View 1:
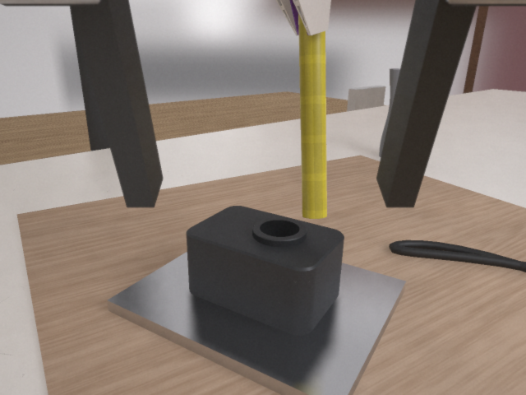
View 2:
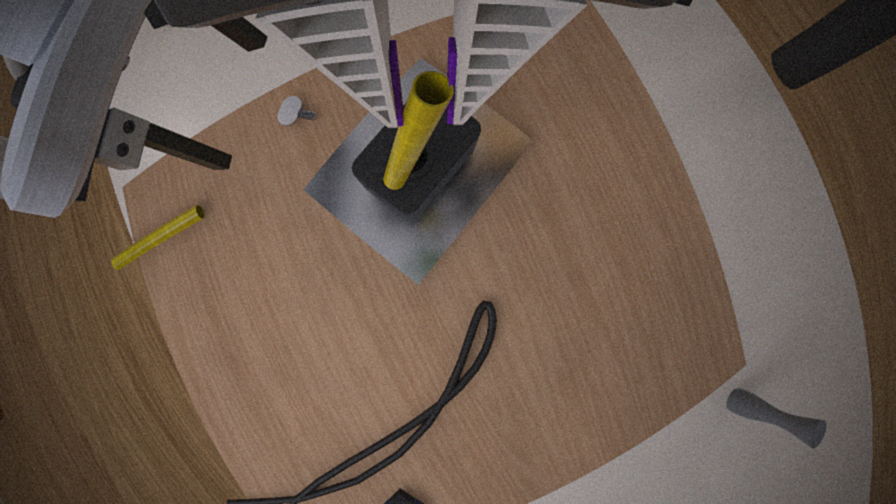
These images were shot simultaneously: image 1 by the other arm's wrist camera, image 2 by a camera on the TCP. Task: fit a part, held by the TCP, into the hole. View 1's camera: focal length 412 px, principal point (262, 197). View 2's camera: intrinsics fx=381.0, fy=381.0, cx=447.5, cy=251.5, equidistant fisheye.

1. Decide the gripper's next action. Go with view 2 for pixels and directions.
Tilt the part's upper end 11° left, pivoting on its tip. Move the part 10.8 mm right and 11.6 mm to the far side. Then push it straight in.
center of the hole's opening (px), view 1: (279, 228)
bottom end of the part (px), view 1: (314, 216)
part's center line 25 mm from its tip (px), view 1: (313, 159)
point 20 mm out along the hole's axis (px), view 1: (281, 187)
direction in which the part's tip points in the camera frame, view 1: [0.04, 0.98, 0.17]
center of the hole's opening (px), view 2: (409, 156)
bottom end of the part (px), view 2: (394, 178)
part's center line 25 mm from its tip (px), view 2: (400, 164)
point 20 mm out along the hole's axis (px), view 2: (407, 144)
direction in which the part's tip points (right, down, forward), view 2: [-0.24, 0.06, 0.97]
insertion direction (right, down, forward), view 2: [-0.04, 0.04, 1.00]
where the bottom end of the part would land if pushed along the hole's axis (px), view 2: (396, 182)
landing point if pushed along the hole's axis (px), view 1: (313, 233)
